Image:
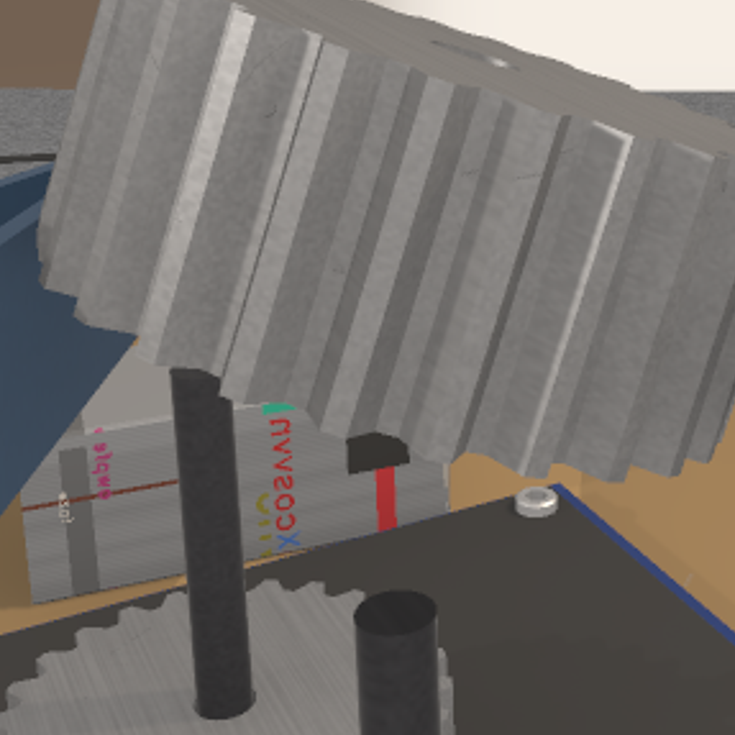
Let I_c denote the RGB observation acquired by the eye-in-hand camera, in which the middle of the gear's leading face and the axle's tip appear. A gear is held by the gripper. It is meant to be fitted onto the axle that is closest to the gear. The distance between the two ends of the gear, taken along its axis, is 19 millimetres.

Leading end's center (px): (390, 327)
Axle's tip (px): (395, 612)
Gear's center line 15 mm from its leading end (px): (457, 111)
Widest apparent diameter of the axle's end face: 83 px
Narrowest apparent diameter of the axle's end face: 45 px
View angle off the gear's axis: 75°
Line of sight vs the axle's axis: 58°
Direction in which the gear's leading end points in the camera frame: [-0.30, 0.95, 0.10]
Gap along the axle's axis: 19.5 mm
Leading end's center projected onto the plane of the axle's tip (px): (401, 591)
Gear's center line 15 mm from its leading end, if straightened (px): (382, 105)

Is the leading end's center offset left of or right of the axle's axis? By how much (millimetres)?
Right, 0.5 mm

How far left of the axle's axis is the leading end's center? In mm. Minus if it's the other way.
-0.5

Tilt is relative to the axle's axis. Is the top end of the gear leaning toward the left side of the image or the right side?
Right side

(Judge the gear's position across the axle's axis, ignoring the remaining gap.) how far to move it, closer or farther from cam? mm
closer, 2.6 mm

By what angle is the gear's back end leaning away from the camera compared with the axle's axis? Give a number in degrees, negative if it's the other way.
5

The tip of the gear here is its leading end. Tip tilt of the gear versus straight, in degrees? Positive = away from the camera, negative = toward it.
-5°
